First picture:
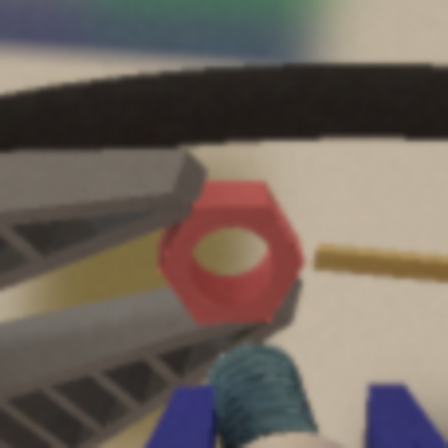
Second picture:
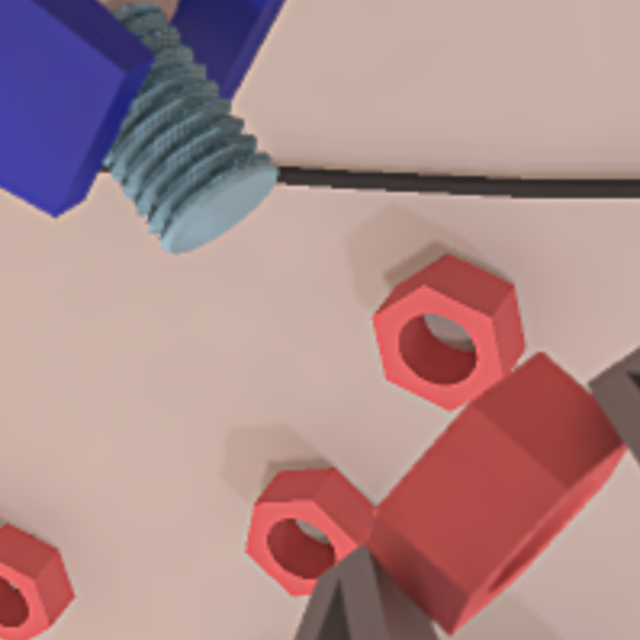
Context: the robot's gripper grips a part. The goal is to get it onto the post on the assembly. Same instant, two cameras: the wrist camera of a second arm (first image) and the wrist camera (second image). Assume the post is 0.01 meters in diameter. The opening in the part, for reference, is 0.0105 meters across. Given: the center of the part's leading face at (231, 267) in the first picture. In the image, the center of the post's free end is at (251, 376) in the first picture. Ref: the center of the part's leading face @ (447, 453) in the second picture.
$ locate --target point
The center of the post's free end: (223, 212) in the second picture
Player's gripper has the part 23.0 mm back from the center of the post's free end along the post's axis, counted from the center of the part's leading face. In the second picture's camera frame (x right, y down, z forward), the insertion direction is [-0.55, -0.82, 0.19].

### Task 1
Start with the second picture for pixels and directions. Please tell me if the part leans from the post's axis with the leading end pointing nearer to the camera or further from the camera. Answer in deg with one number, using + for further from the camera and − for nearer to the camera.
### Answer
+1
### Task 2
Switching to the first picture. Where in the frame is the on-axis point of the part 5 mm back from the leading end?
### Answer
(230, 250)
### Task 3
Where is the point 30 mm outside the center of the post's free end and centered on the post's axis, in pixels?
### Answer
(209, 223)
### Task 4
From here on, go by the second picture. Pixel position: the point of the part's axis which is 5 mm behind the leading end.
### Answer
(502, 502)
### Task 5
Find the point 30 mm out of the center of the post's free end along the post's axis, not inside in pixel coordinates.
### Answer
(474, 560)
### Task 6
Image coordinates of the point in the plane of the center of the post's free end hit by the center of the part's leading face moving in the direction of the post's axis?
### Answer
(255, 189)
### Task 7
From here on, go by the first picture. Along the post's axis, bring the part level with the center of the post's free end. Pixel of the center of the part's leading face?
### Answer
(267, 389)
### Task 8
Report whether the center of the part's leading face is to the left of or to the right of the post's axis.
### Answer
Right
